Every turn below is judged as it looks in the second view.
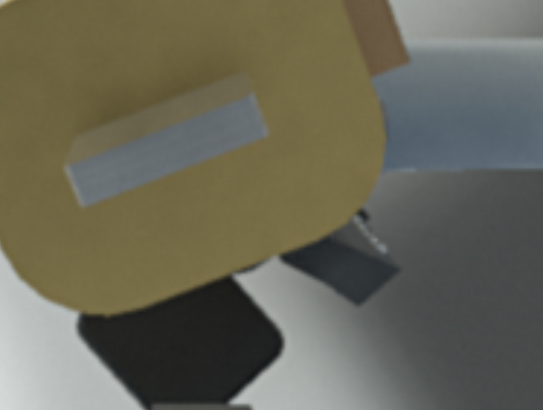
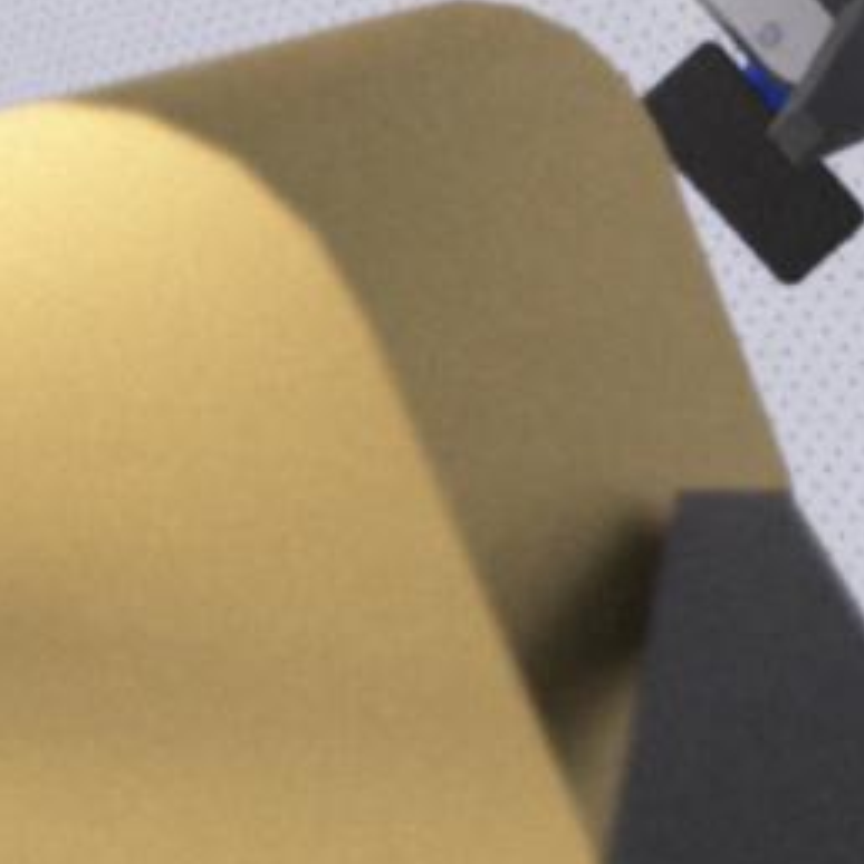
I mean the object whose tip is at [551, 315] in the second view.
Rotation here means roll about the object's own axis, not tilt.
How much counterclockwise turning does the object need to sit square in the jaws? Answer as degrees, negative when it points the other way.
-21

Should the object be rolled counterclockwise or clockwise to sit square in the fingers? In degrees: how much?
Clockwise, 21 deg

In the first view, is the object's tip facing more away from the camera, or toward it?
Toward
